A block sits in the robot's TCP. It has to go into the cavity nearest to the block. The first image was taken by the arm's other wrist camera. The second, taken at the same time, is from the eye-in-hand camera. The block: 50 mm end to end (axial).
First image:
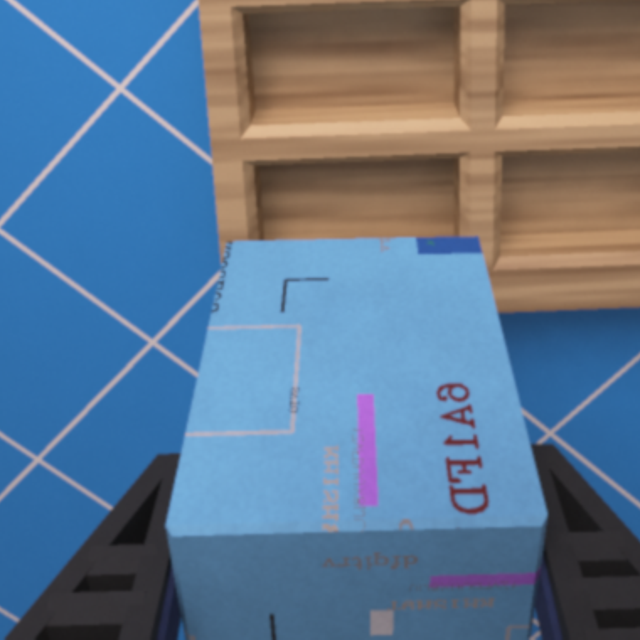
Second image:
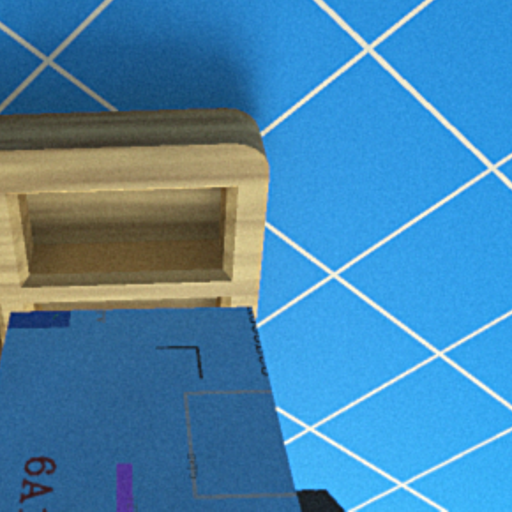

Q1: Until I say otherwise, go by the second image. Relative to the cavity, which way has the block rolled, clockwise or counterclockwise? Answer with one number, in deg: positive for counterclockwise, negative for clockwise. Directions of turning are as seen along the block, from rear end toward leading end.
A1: -1.0
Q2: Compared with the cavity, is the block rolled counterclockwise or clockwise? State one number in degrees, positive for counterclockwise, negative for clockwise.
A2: -1.0
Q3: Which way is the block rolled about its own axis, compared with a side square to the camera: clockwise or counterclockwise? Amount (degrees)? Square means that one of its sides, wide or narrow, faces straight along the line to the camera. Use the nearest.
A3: 0.0°
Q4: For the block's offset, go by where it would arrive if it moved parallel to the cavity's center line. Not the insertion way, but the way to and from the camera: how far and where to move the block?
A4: 1.6 mm closer to the camera
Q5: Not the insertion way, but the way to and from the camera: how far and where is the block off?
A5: 1.6 mm too far from the camera
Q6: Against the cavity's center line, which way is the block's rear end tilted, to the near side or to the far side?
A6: near side
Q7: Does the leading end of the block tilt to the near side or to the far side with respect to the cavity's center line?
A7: far side
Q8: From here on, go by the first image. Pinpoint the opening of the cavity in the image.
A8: [358, 217]
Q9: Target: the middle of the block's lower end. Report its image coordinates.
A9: [353, 288]
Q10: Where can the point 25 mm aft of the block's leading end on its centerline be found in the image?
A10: [355, 408]
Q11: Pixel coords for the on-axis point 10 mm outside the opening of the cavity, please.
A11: [359, 241]
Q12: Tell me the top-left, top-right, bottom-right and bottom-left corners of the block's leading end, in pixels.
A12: [232, 242], [473, 236], [467, 331], [241, 336]
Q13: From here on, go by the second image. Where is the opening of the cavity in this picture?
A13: [124, 239]
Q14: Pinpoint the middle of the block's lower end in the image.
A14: [132, 355]
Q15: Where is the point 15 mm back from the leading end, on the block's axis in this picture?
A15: [133, 421]
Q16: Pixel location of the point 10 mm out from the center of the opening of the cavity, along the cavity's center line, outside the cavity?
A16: [124, 273]
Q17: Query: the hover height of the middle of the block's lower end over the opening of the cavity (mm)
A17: 28.8
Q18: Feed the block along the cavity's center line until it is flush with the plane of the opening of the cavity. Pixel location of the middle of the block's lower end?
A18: [130, 244]
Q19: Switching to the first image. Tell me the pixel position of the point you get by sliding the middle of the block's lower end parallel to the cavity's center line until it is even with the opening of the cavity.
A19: [352, 210]
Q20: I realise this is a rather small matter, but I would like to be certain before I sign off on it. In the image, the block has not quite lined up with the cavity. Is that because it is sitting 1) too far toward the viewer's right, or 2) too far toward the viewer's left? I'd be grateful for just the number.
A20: 2
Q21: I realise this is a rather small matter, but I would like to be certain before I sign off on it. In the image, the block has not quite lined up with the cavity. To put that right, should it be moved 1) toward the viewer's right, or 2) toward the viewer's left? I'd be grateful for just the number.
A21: 1
